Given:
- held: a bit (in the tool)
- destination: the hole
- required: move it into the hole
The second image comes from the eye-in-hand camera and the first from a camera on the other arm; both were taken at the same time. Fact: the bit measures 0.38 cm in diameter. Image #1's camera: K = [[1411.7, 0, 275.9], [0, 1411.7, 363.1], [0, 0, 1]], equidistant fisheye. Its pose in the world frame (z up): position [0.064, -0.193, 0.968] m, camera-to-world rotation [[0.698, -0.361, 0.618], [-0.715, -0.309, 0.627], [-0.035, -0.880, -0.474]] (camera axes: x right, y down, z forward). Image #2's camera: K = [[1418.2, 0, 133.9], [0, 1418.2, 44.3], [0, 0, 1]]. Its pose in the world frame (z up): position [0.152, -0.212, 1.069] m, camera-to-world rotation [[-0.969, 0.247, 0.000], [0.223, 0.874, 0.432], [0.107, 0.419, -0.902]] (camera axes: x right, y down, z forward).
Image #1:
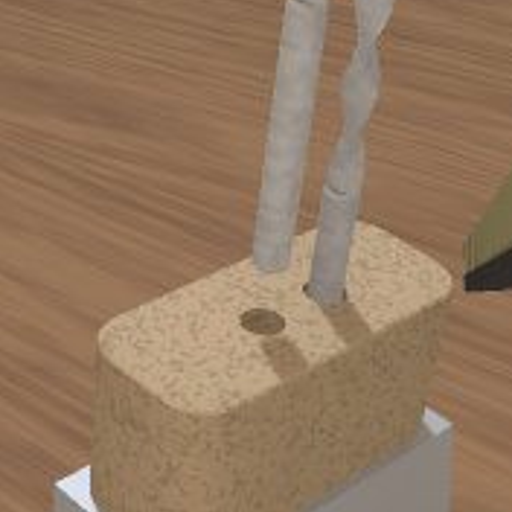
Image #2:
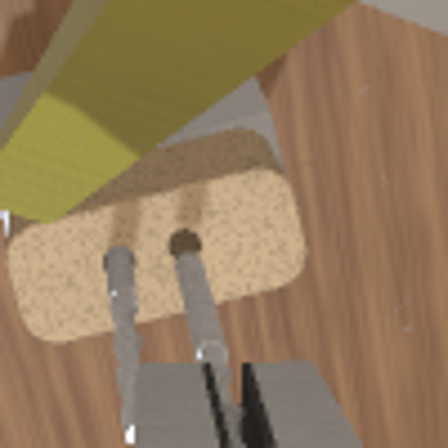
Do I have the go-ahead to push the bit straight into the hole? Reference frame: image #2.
Yes. It's lined up and straight, so push it straight in.
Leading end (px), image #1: (270, 265)
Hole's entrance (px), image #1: (262, 321)
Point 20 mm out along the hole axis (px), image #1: (287, 147)
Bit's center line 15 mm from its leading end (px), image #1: (289, 130)
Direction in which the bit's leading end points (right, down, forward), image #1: [-0.12, 0.79, 0.60]
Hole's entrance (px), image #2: (184, 245)
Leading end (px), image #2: (189, 264)
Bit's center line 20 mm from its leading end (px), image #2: (204, 326)
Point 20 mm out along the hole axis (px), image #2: (199, 303)
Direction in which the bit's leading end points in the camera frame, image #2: [-0.06, -0.22, 0.97]
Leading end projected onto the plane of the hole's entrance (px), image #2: (184, 245)
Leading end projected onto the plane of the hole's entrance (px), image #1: (262, 321)
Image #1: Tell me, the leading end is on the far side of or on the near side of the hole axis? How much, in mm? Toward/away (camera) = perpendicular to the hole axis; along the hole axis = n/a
0 mm
